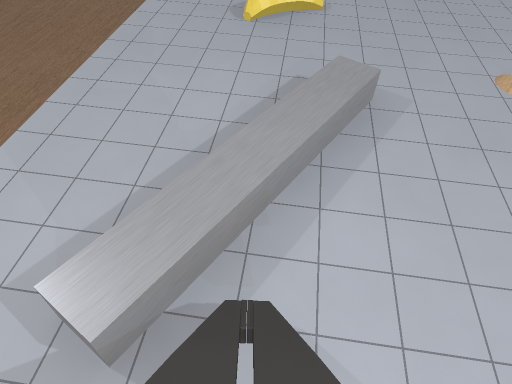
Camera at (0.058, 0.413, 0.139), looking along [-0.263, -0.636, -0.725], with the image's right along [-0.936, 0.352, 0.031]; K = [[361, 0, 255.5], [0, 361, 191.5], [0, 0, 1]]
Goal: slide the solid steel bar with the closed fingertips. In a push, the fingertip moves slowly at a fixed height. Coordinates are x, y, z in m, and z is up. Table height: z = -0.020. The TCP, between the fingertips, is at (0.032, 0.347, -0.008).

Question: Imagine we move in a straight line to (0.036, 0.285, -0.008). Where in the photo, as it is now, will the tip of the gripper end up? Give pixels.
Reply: (202, 206)

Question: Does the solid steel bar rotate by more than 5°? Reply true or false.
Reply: true

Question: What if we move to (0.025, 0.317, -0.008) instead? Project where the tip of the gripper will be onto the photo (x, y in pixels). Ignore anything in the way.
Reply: (242, 247)

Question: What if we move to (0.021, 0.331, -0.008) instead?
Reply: (257, 268)
